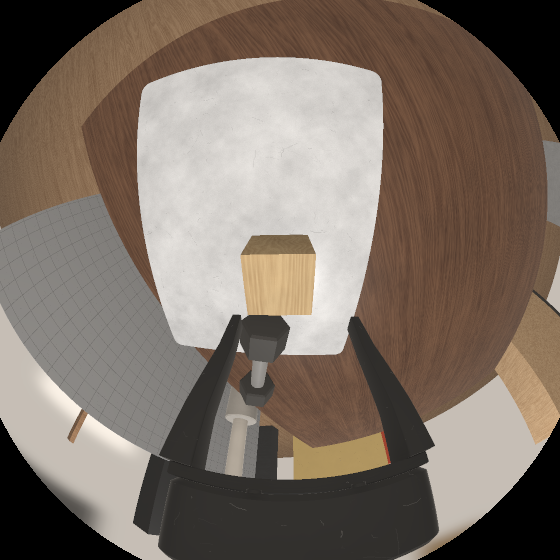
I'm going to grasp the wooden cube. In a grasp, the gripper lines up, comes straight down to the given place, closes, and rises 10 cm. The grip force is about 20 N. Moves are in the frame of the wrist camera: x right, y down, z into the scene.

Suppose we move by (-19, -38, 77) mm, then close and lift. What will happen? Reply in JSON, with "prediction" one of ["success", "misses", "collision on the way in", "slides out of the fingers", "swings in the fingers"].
{"prediction": "collision on the way in"}

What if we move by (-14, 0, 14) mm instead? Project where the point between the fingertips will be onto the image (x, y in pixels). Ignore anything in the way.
(276, 319)

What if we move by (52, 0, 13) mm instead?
(361, 317)
